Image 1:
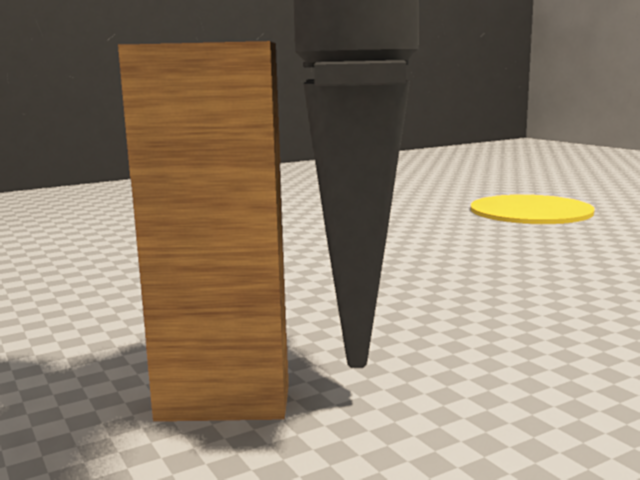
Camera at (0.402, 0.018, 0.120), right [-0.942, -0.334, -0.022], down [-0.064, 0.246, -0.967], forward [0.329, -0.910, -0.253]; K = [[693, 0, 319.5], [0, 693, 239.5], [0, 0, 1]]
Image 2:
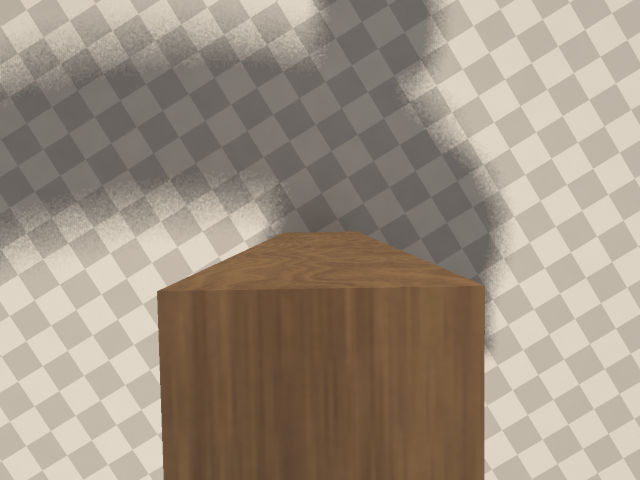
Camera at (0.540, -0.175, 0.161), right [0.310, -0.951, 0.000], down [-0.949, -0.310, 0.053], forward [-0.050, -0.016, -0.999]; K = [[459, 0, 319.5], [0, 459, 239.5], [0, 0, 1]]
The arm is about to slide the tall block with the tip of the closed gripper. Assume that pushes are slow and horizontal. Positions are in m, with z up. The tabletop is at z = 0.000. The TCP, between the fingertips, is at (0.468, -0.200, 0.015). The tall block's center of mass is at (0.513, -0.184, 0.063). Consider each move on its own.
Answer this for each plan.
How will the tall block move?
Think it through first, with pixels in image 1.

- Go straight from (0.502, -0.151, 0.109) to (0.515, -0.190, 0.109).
Center of mass: (213, 235)
Path: (183, 104) to (207, 96)
The push is 0.109 m up, and the edge of the base is 0.013 m past the center of mass.
Tipping takes table friction over about 0.1, and most tables have more.
Answer: It starts to tip over.

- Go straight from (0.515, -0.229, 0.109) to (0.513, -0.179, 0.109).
Center of mass: (213, 235)
Path: (256, 90) to (197, 98)
The push is 0.109 m up, and the edge of the base is 0.014 m past the center of mass.
Tipping takes table friction over about 0.1, and most tables have more.
Answer: It starts to tip over.
